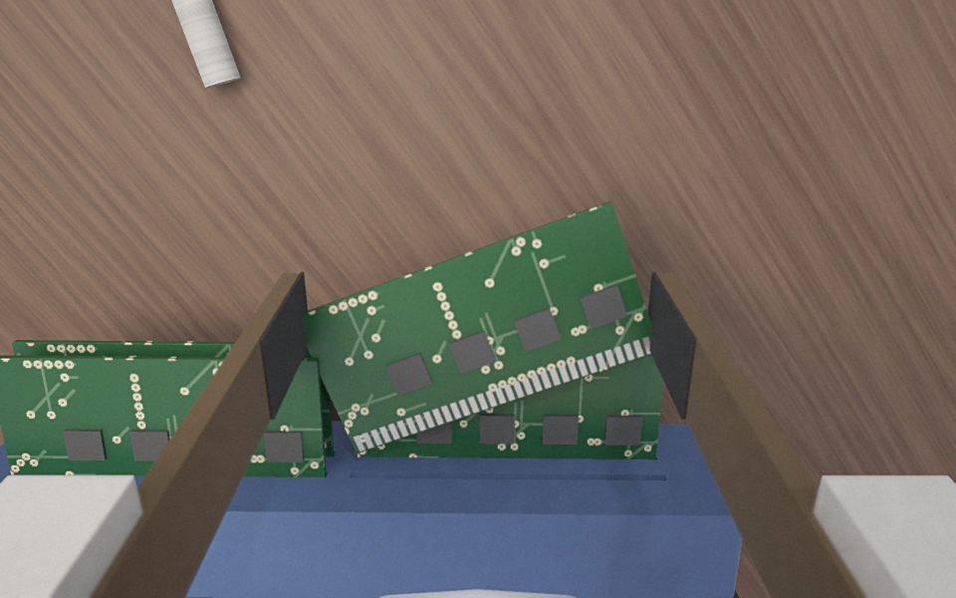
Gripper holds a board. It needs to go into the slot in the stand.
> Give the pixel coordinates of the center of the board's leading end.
(505, 402)

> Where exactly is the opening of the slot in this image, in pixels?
(507, 476)

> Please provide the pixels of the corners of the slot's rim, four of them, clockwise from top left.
(353, 472), (661, 474), (664, 480), (352, 477)

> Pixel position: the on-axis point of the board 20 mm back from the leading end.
(471, 317)

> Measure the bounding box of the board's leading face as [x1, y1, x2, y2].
[362, 351, 654, 452]

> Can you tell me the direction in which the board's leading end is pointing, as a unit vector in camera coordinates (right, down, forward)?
[0.35, 0.90, 0.27]

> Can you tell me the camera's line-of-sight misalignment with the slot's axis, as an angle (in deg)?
58

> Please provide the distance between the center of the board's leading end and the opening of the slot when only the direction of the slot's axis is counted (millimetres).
16.8

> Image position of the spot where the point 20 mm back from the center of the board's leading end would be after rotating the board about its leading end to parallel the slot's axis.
(507, 312)

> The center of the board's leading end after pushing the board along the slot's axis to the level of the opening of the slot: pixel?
(503, 472)

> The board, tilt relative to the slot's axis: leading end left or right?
right

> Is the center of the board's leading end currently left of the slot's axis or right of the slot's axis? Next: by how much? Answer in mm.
0.9 mm left

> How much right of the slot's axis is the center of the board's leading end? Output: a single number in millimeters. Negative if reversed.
-0.9

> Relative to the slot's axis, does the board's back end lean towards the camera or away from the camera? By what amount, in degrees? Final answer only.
0 deg

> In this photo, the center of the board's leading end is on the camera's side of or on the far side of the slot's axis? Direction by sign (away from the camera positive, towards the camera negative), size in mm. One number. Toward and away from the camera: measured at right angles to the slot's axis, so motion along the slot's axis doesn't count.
1.6

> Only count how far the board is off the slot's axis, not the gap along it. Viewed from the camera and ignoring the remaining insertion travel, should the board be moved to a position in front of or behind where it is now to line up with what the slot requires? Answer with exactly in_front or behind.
in_front

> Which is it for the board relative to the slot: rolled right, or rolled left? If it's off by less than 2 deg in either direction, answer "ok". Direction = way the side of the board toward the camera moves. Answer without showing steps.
ok
